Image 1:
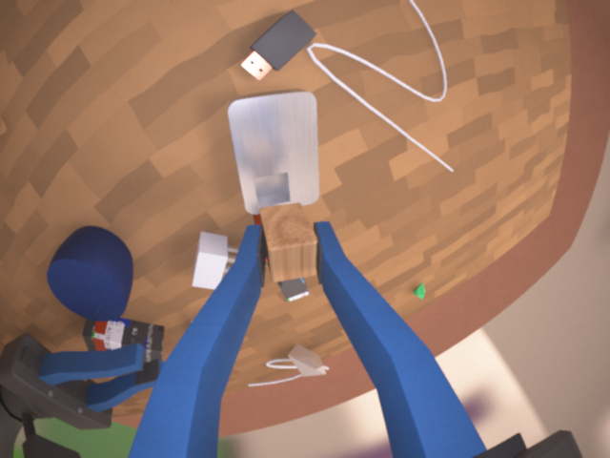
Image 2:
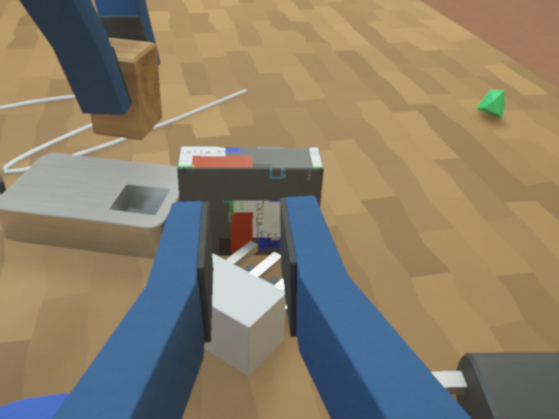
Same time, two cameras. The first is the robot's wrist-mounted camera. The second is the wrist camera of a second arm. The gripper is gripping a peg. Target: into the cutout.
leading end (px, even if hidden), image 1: [280, 221]
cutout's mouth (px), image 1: [272, 190]
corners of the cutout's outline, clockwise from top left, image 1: [253, 178], [287, 172], [290, 201], [258, 207]
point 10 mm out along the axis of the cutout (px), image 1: [274, 197]
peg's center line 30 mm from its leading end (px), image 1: [292, 257]
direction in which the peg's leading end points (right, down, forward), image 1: [-0.25, -0.58, 0.77]
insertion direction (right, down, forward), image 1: [-0.25, -0.58, 0.77]
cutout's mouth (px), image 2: [139, 198]
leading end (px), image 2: [129, 127]
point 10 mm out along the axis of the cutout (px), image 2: [137, 180]
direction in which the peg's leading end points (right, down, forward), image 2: [-0.04, 0.82, 0.57]
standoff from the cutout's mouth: 36.8 mm
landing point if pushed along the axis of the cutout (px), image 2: [137, 199]
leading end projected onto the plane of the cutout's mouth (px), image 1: [270, 189]
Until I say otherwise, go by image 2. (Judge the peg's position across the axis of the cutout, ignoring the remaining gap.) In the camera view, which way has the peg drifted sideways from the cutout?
To the left
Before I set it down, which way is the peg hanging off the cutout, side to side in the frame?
Left
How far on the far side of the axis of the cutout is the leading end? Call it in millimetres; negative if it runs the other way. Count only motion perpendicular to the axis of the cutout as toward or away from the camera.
-0.8
